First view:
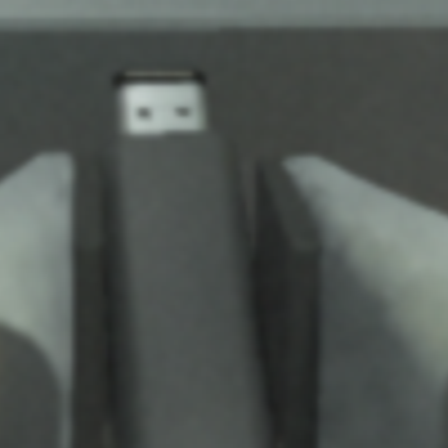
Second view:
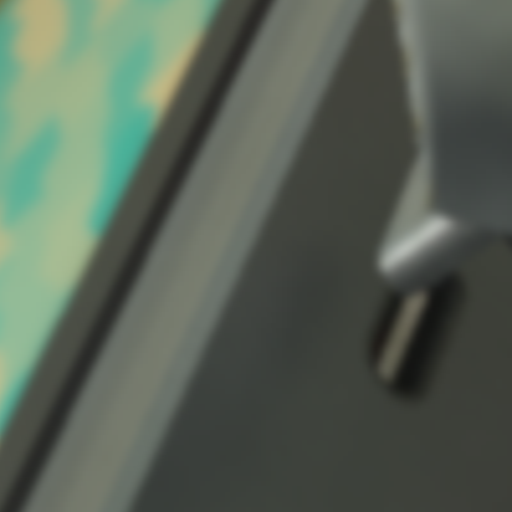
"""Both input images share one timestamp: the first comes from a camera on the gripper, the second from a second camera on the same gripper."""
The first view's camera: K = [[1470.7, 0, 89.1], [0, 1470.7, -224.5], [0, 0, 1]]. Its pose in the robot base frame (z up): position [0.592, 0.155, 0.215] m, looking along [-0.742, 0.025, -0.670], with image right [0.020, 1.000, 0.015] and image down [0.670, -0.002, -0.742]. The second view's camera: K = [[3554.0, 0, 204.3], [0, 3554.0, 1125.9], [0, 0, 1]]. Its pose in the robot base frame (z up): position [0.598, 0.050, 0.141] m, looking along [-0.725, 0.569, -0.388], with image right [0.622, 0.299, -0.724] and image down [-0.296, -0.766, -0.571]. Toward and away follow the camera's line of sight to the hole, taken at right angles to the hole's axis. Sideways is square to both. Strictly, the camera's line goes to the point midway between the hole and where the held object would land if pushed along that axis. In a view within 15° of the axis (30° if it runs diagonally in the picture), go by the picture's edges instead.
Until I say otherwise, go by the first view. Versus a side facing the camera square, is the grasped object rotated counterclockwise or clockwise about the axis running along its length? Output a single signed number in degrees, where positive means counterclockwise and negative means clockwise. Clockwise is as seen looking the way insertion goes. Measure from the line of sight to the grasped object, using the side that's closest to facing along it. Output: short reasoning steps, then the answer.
Across its tip, its midline runs from (117, 92) to (202, 89)
Square to the camera, that would run from (117, 95) to (202, 86)
So it's rolled about 6° clockwise
Answer: -6
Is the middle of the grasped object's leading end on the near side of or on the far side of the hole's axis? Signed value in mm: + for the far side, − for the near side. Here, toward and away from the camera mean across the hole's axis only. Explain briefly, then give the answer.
The first view: tip at (159, 91), hole at (159, 80)
The second view: tip at (415, 229), hole at (416, 319)
Let g be the gap along the axis, d the offset away from the first view's camera, and s the offset to the right in the first view
s ≈ 0.0 mm
In the first view it looks 1.0 mm out along the axis: 0.81 g + 0.59 d = 1.0
In the second view it looks -3.1 mm across the axis (down is positive): 0.89 d - 0.45 s = -3.1
Solving: g = 3.8 mm, d = -3.5 mm
Answer: -3.5
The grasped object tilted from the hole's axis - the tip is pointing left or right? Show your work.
Tip at (159, 91)
30 mm back along its center line: (191, 398)
If it were straight, that would be at (180, 399)
The difference has a component of 10.9 px right
At about 12.4 px/mm, that's 10.9 / 12.4 = 0.9 mm
Its back end leans asin(0.9 / 30) = 2° that way, so its tip points left
Answer: left
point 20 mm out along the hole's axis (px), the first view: (171, 265)
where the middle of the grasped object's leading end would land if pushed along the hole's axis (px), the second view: (357, 271)
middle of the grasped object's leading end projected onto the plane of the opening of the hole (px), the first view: (157, 59)
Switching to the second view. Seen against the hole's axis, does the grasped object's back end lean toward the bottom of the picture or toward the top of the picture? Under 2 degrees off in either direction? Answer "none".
none
